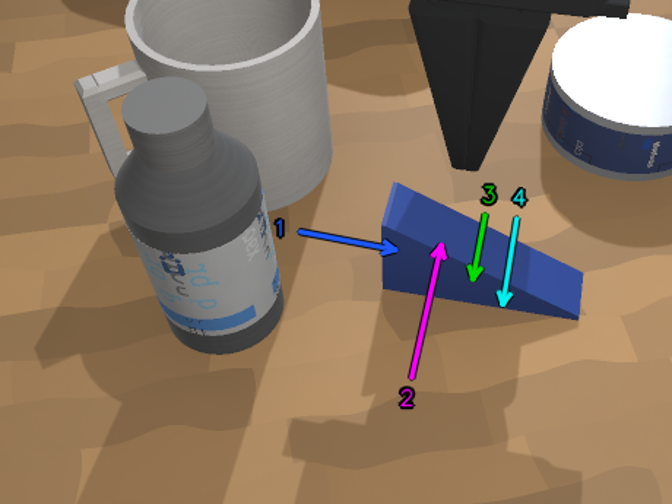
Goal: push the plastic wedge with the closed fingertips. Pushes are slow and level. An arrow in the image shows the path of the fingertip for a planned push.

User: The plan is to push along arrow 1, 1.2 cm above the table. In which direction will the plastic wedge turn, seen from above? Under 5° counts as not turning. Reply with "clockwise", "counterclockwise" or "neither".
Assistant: neither
